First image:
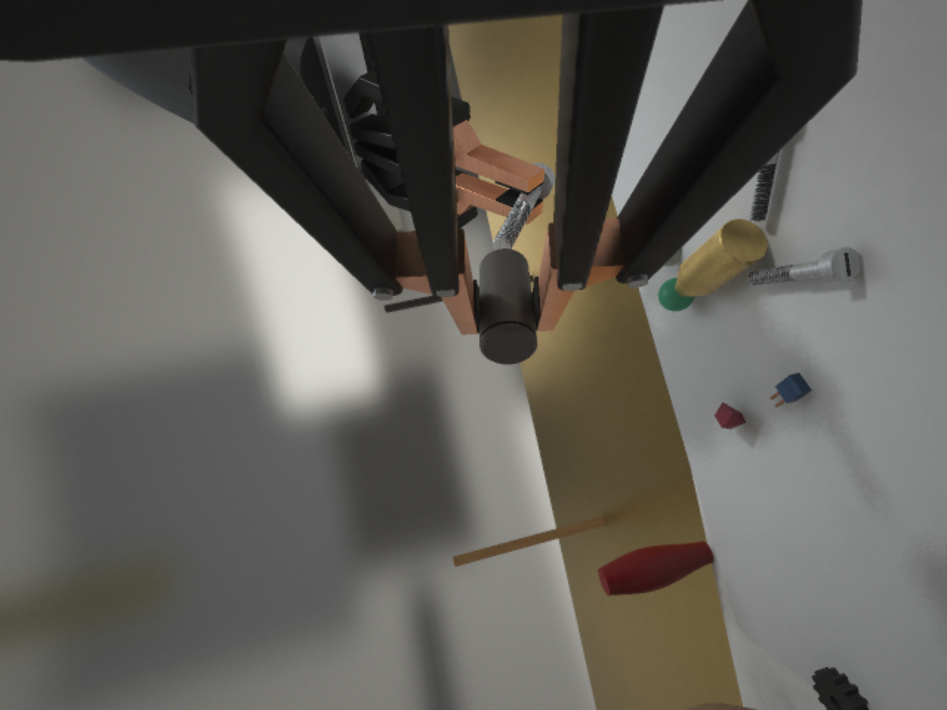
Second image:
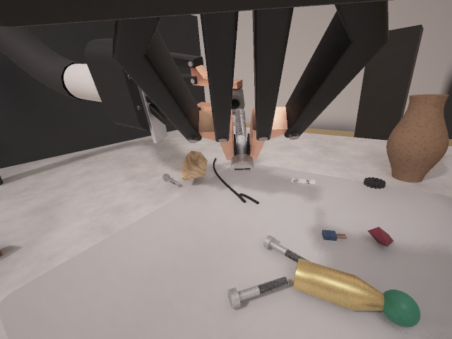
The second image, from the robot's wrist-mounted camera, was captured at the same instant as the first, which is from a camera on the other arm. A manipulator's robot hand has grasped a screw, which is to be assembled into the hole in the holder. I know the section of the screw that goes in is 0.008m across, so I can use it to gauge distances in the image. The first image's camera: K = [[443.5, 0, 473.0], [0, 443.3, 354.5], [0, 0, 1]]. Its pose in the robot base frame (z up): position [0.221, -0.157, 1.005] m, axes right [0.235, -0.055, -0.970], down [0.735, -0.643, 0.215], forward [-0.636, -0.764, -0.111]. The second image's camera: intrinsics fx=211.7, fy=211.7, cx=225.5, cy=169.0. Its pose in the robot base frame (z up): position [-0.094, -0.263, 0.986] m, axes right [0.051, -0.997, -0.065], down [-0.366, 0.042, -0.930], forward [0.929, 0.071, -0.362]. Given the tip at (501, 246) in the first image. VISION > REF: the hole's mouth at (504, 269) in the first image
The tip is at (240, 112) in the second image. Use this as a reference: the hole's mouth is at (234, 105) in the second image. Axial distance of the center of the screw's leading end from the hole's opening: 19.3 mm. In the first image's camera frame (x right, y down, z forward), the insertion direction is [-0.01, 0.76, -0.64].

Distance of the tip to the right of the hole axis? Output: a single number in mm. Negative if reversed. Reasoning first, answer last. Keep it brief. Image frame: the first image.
Tip at (501, 246), hole at (504, 269)
Gap along the axis ≈ 19.3 mm
Pushed straight in, it lands at (503, 278)
Its miss has a component of 1.6 px to the left
Scale that way ≈ 2.76 px/mm
Offset = 1.6 / 2.76 = 0.6 mm
So: -0.6
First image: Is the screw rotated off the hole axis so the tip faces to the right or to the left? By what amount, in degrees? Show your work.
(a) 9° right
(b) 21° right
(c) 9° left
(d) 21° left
Tip at (501, 246)
30 mm back along its center line: (523, 206)
If it were straight, that would be at (499, 205)
The difference has a component of 24.5 px to the right
At about 2.31 px/mm, that's 24.5 / 2.31 = 10.6 mm
Its back end leans asin(10.6 / 30) = 21° that way, so its tip points to the left
So: d
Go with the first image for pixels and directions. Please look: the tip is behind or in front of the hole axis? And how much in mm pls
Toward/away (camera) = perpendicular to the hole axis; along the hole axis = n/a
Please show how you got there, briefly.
The first image: tip at (501, 246), hole at (504, 269)
The second image: tip at (240, 112), hole at (234, 105)
Let g be the gap along the axis, d the offset away from the first image's camera, and s the offset to the right in the first image
s ≈ -0.6 mm
In the first image it looks 8.7 mm out along the axis: 0.63 g - 0.78 d = 8.7
In the second image it looks 4.5 mm across the axis (right is positive): 1.0 d + 0.01 s = 4.5
Solving: g = 19.4 mm, d = 4.5 mm
So: Behind, 4.5 mm
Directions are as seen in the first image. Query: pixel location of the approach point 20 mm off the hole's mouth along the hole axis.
(502, 236)
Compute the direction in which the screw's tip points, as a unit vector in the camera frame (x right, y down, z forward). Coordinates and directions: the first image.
[-0.36, 0.73, -0.58]
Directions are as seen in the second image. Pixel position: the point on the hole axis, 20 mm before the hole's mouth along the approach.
(234, 113)
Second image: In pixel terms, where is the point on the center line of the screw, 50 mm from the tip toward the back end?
(242, 162)
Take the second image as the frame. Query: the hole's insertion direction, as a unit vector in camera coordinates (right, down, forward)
[0.03, -0.58, 0.81]
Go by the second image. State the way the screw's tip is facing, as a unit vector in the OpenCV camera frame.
[0.01, -0.83, 0.56]
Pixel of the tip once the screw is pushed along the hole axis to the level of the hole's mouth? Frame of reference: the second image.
(239, 104)
